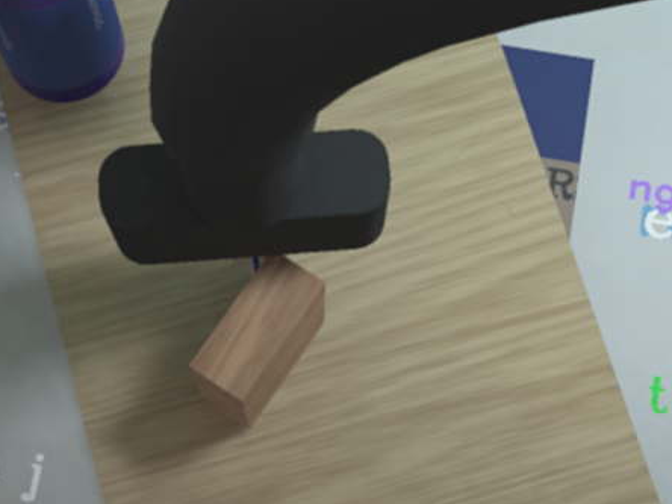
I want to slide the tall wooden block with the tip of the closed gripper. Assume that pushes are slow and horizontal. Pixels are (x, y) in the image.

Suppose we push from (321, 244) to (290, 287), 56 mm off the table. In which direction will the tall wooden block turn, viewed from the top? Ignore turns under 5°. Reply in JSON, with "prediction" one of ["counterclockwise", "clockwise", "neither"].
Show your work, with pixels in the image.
In the image, it goes mostly down.
The center of mass is at (260, 342). Projected to the push's height, it's at (258, 332).
The push's line passes through the center of mass.
Pushing down, through the center of mass, slides it with almost no turn.
Answer: {"prediction": "neither"}
